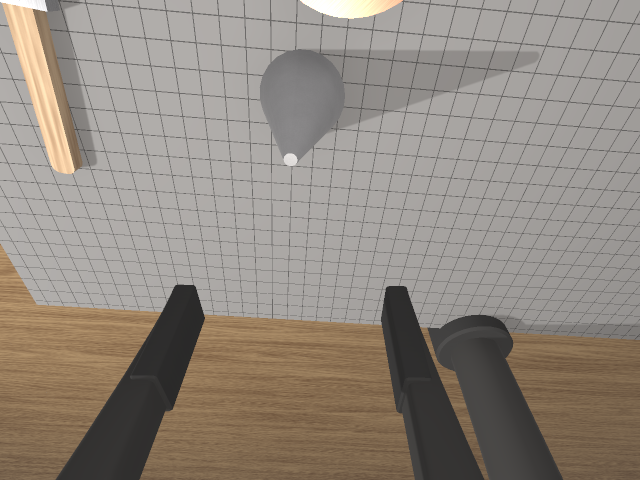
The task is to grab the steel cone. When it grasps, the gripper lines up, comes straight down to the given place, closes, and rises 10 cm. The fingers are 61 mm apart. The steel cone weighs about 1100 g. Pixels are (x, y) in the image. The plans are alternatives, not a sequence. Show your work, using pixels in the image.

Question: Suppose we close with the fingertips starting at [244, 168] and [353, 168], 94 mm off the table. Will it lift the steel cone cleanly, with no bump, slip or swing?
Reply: Way in: clear.
The fingers overlap it by 5 mm from their tips.
They meet a corner or a slope.
That's too steep for friction to hold.
Answer: No.

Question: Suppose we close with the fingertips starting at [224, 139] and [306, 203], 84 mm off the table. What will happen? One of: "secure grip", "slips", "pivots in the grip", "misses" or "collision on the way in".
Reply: Way in: clear.
Between the pads: nothing. They close 10 mm to the side of it.
Answer: misses
